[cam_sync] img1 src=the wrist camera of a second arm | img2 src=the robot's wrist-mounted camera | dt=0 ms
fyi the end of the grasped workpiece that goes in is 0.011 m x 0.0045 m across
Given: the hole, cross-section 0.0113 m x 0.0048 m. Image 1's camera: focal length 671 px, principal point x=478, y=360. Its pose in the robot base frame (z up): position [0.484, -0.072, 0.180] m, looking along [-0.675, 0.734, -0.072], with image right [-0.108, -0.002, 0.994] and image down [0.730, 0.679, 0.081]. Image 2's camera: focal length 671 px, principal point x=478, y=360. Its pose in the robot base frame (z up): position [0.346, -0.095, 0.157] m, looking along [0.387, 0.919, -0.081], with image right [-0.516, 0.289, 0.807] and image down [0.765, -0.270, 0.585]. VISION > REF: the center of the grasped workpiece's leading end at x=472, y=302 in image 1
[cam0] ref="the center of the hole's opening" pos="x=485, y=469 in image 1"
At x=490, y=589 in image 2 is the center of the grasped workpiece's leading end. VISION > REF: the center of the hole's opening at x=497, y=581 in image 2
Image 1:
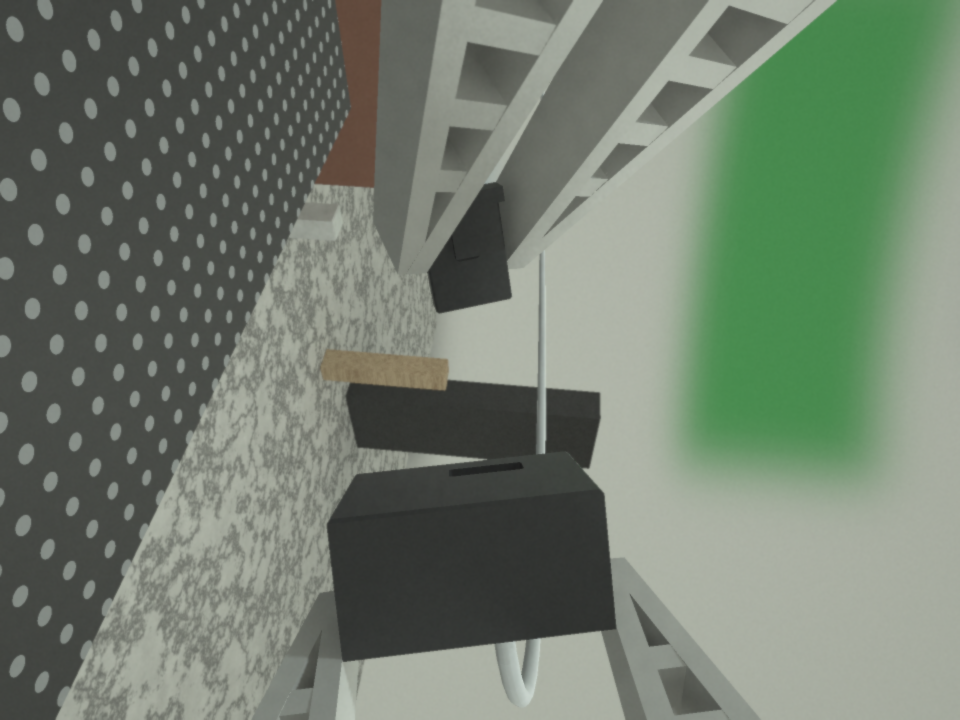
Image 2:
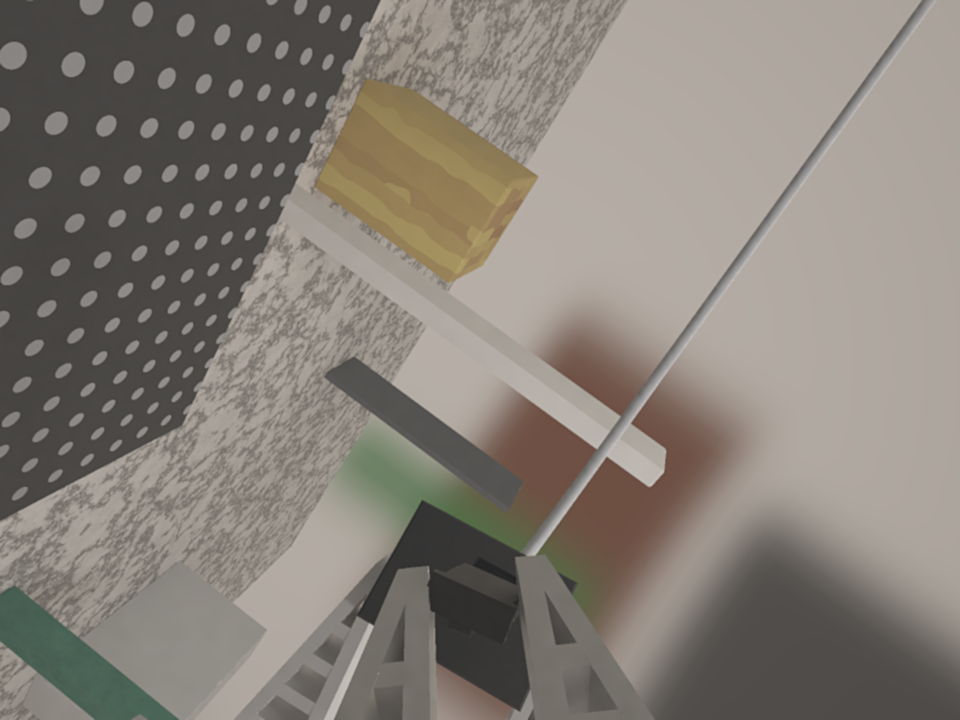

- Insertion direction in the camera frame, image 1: [0.10, 0.99, 0.07]
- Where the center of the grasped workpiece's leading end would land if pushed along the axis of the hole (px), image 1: x=490, y=475
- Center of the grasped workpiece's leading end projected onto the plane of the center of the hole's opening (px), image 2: x=488, y=603
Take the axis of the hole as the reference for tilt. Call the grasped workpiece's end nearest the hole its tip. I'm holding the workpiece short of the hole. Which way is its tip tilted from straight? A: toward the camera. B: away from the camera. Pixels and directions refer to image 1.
B
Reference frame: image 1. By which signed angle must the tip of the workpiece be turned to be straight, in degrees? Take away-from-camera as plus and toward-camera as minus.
-19°
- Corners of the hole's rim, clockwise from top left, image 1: x=448, y=469, x=520, y=461, x=524, y=468, x=448, y=477
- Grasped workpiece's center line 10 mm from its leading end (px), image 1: x=461, y=234
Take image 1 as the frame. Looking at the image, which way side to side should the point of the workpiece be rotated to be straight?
Left
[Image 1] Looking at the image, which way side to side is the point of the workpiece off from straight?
Right
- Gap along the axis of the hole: 25.3 mm
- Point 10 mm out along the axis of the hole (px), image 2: x=498, y=574
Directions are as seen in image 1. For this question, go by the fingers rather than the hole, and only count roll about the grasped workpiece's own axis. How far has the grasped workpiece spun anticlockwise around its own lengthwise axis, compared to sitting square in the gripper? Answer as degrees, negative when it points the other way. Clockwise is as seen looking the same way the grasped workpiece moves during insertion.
-27
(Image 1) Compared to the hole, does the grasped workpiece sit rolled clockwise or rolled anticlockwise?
Anticlockwise
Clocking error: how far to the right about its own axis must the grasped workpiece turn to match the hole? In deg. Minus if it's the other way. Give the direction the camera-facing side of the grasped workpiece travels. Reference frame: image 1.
-5
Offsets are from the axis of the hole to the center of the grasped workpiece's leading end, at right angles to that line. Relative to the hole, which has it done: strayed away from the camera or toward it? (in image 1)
toward
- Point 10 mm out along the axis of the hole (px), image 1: x=479, y=404
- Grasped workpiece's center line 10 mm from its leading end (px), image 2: x=476, y=599
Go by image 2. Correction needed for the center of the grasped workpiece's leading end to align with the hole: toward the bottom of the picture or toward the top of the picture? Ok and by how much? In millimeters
4.1 mm up
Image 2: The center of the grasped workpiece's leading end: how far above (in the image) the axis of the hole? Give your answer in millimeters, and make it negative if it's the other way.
-4.1
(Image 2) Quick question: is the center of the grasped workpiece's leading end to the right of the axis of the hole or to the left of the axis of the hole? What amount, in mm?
1.7 mm left
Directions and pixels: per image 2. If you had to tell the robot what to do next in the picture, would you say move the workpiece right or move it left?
I'd say move it right.
